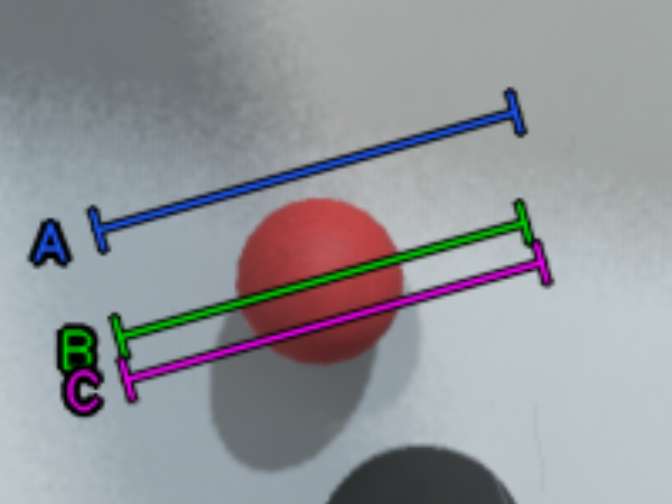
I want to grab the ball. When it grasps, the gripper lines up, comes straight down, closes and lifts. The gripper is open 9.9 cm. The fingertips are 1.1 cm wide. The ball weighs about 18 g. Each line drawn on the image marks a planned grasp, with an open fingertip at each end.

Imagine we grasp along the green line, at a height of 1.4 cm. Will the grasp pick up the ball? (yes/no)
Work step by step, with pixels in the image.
Open fingertips: (119, 337) and (524, 222)
Way in: clear.
The fingers overlap it by 2.4 cm from their tips.
Width at the pads: 3.8 cm
Once gripped, the pads press on it head-on.
Weight: about 18 g
Center of mass: (320, 281), 0.0 cm horizontally from the middle of where it's gripped
The pads can hold that.
Answer: yes
